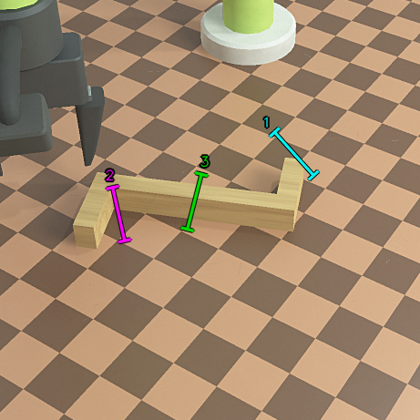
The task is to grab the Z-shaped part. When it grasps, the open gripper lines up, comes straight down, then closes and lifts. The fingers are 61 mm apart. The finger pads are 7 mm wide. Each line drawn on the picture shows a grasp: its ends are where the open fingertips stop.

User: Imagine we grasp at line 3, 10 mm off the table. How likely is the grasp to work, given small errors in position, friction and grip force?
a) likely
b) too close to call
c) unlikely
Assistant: a
